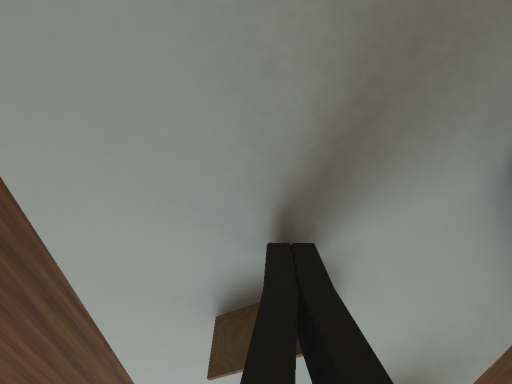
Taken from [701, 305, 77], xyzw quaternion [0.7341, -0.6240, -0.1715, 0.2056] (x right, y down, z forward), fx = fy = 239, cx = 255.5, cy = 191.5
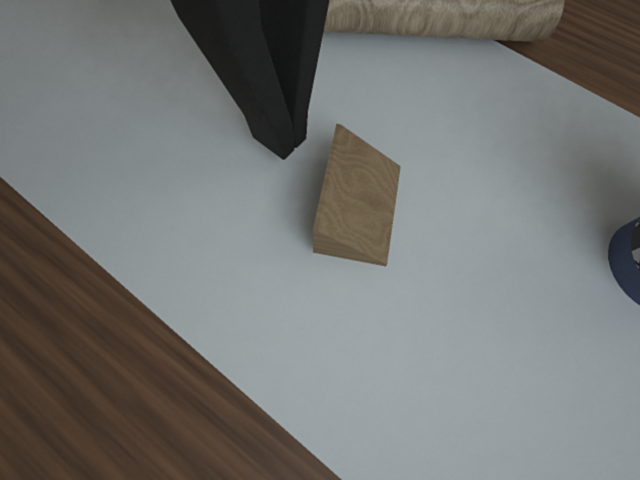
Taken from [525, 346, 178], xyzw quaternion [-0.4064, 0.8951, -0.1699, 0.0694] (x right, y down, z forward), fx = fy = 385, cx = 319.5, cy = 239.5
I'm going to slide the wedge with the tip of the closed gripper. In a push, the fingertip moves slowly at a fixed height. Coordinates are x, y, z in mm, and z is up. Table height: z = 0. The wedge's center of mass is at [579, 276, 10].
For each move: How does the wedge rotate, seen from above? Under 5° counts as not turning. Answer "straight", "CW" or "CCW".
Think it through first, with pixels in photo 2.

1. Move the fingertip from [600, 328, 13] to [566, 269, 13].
Center of mass: [350, 198]
Path: [237, 230] to [379, 204]
Looking along the push, its line passes 7 mm right of the center of mass.
Pushing on the right turns it counterclockwise.
Answer: CCW
